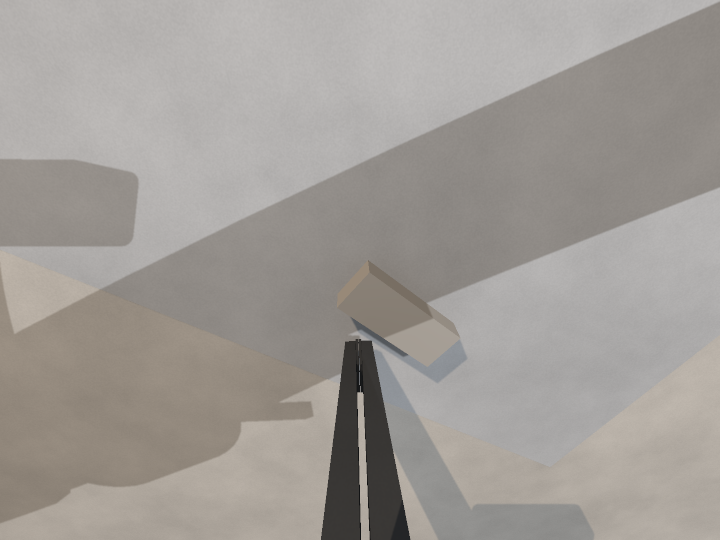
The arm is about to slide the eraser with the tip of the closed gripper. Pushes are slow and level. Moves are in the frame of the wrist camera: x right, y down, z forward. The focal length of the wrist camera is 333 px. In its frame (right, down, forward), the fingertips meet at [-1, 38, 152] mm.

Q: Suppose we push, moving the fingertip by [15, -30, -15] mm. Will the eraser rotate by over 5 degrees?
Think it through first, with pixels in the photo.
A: The push goes from [358, 353] to [393, 289].
In the photo, it goes mostly up.
The center of mass is at [398, 315].
The push's line passes left of the center of mass.
Pushing up, left of the center of mass, turns it clockwise.
Answer: Yes.

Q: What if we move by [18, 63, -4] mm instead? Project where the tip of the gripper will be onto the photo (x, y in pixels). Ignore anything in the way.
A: [398, 496]
